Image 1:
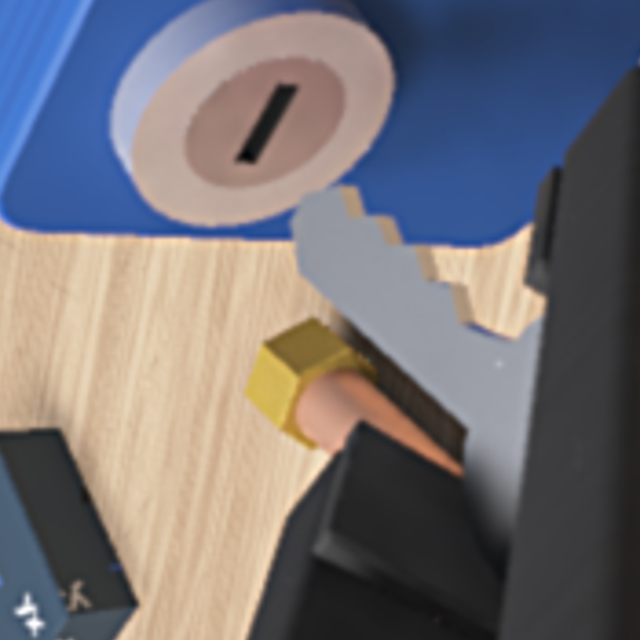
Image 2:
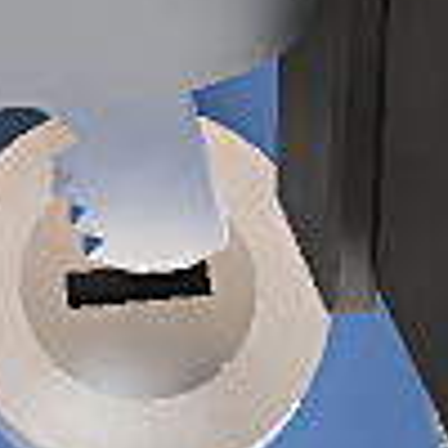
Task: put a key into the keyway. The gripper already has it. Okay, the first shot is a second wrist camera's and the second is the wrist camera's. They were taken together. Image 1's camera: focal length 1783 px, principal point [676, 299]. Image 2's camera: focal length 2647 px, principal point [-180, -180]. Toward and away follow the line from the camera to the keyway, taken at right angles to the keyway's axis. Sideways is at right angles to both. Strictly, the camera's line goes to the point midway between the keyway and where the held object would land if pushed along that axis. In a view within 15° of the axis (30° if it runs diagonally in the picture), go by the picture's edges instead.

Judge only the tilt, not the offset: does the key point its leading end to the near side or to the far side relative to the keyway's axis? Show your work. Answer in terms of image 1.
If it were straight, the key would be seen about 53° from end-on
It's seen about 49° from end-on
Its rear end leans 53 - 49 = 4° to the near side, so its leading end points to the far side
Answer: far side
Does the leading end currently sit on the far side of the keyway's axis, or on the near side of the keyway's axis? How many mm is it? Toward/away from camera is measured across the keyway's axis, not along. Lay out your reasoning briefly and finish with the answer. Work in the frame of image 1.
Image 1: leading end at [305, 209], keyway at [266, 123]
Image 2: leading end at [159, 254], keyway at [137, 283]
Let g be the gap along the axis, d the offset away from image 1's camera, and s the offset to the right in image 1
s ≈ -1.0 mm
In image 1 it looks 7.3 mm out along the axis: 0.77 g + 0.64 d = 7.3
In image 2 it looks 1.9 mm out along the axis: 0.31 g + 0.92 d + 0.25 s = 1.9
Solving: g = 10.5 mm, d = -1.2 mm
Answer: 1.2 mm to the near side
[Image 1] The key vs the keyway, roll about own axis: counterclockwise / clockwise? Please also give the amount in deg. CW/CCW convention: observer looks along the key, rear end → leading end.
5° clockwise
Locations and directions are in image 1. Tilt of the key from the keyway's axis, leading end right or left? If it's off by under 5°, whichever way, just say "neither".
left
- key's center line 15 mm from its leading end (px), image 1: [421, 310]
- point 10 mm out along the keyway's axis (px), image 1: [319, 206]
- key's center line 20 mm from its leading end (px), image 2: [108, 114]
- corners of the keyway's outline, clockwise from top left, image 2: [63, 272], [206, 258], [212, 295], [69, 309]
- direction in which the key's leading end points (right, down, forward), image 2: [0.23, 0.49, 0.84]
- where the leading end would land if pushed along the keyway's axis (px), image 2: [141, 308]
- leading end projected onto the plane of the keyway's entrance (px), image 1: [250, 122]
